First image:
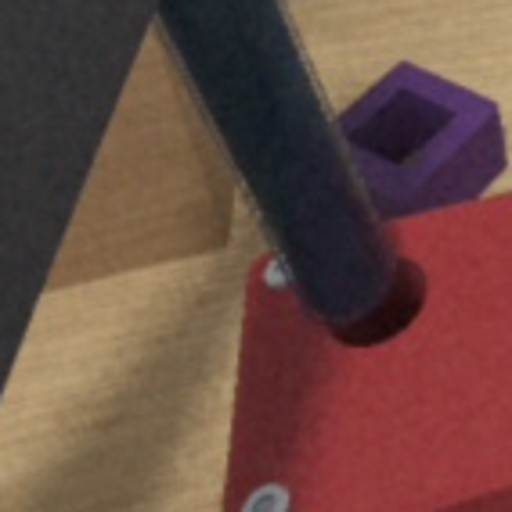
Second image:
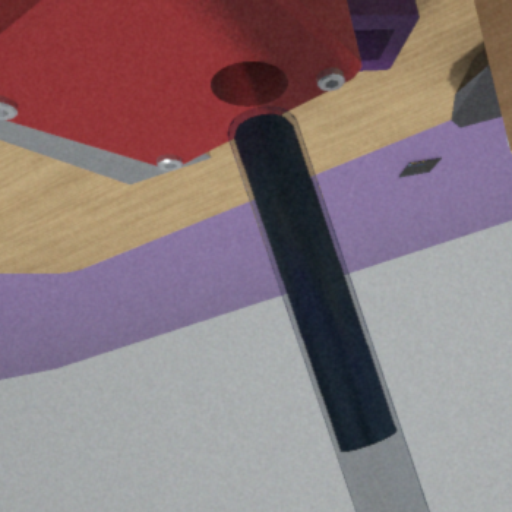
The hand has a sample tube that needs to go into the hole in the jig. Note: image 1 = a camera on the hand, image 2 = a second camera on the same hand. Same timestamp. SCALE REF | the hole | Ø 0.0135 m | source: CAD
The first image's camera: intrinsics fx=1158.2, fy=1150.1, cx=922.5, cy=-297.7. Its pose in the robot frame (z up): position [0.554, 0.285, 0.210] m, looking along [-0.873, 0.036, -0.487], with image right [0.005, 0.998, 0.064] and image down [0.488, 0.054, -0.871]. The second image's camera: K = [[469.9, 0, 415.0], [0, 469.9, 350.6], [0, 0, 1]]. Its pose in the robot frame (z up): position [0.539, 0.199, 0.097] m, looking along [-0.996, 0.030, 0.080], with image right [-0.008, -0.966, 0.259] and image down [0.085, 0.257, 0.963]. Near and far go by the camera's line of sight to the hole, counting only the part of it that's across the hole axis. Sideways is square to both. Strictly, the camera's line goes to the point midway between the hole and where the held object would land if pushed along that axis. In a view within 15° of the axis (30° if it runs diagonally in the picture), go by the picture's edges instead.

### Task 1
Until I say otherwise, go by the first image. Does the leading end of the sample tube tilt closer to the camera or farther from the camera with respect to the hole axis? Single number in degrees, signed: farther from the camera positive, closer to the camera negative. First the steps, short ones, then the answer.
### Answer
If it were straight, the sample tube would be seen about 34° from end-on
It's seen about 38° from end-on
Its tail end leans 38 - 34 = 4° farther from the camera, so its leading end points closer to the camera
Final answer: -4
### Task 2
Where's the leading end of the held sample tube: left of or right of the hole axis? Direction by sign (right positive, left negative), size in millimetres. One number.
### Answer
-2.5
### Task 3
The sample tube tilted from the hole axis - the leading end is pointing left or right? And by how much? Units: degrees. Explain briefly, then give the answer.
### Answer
Leading end at (350, 284)
50 mm back along its center line: (231, 32)
If it were straight, that would be at (270, 36)
The difference has a component of 36.7 px left
At about 10.61 px/mm, that's 36.7 / 10.61 = 3.5 mm
Its tail end leans asin(3.5 / 50) = 4° that way, so its leading end points right
Final answer: 4 deg right
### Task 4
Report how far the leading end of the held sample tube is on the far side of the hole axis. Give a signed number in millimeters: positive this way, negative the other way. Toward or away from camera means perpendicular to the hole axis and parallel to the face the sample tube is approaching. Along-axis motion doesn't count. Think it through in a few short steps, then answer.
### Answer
The first image: leading end at (350, 284), hole at (376, 299)
The second image: leading end at (261, 124), hole at (250, 85)
Let g be the gap along the axis, d the offset away from the first image's camera, and s the offset to the right in the first image
s ≈ -2.5 mm
In the first image it looks 3.3 mm out along the axis: 0.55 g + 0.83 d + 0.01 s = 3.3
In the second image it looks 6.0 mm out along the axis: 0.86 g + 0.34 d + 0.39 s = 6.0
Solving: g = 8.8 mm, d = -1.9 mm
Final answer: -1.9
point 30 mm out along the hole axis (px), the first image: (337, 170)
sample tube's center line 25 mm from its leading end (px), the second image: (308, 262)
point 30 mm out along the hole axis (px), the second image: (290, 249)
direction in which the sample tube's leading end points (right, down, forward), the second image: [-0.32, -0.95, -0.02]
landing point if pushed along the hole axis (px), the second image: (249, 74)
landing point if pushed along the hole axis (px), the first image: (361, 320)
